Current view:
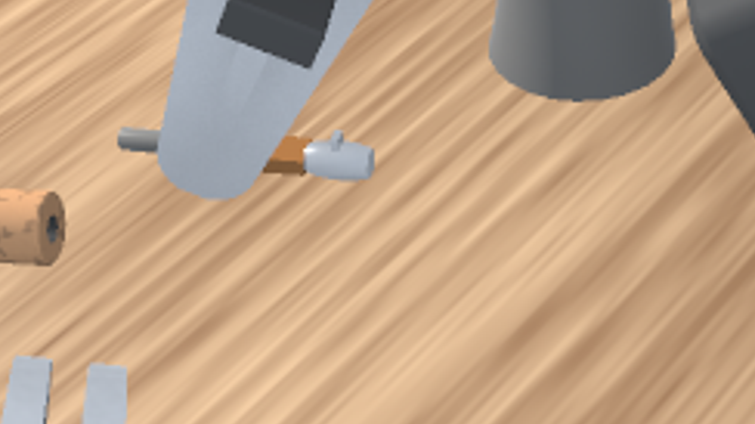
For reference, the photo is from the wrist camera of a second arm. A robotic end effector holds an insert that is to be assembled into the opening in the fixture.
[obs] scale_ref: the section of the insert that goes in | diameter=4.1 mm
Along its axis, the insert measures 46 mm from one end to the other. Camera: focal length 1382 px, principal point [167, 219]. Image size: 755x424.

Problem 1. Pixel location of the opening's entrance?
[52, 228]
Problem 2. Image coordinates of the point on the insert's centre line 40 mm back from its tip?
[338, 160]
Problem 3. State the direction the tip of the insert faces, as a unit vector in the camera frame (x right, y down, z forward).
[-0.92, -0.11, 0.37]
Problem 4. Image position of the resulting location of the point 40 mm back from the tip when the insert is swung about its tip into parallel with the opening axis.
[344, 146]
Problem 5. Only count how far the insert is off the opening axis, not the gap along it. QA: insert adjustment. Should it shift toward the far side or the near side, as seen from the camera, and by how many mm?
Near side, 23 mm
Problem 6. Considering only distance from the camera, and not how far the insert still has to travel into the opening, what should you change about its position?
Move it closer to the camera
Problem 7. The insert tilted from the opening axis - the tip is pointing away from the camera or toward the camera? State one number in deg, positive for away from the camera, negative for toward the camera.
4.3
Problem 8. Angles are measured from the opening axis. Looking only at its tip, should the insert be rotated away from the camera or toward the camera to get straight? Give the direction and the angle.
Toward the camera, 4.3°
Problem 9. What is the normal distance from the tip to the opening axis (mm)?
28 mm
